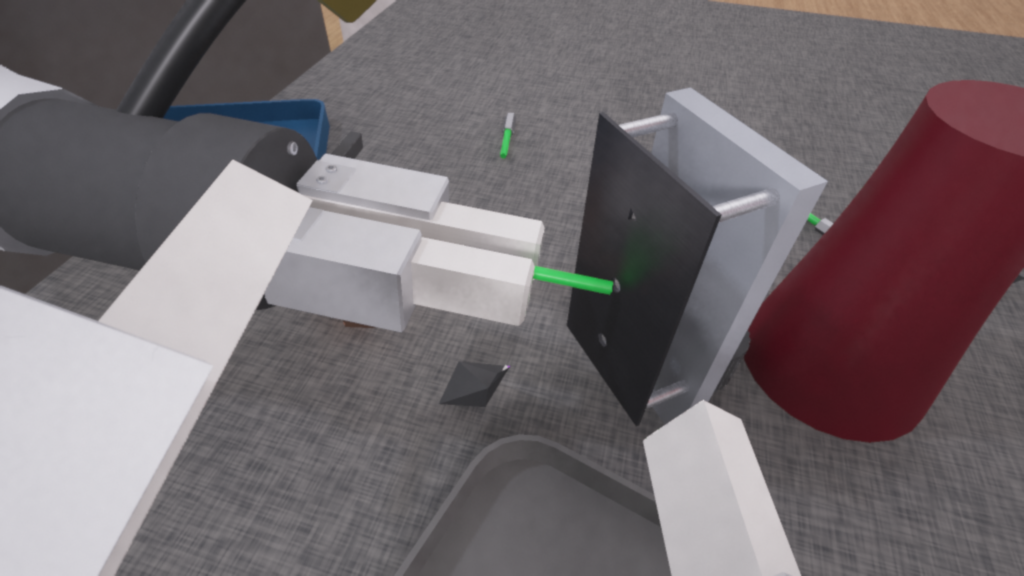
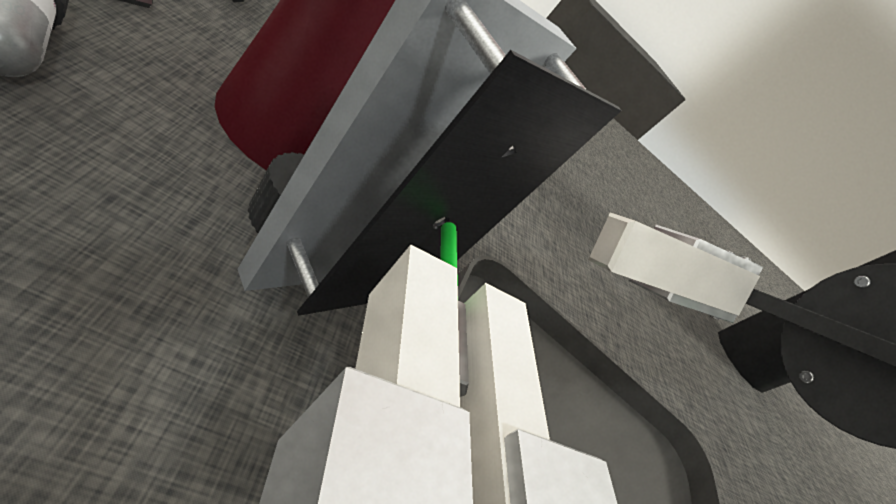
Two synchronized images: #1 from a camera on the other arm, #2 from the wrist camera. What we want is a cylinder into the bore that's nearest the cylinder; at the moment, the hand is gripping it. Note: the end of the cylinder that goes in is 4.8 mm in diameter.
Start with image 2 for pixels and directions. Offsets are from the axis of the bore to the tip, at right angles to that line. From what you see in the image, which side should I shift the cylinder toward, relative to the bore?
The left

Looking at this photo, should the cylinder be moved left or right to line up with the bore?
It should be moved left.

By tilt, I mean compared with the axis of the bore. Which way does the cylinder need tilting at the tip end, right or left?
Left

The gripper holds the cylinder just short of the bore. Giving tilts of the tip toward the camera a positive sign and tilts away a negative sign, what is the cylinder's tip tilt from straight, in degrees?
-33°

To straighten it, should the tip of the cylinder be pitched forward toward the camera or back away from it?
The tip should be pitched forward toward the camera.

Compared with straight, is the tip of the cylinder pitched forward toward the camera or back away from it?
The tip is pitched back away from the camera.
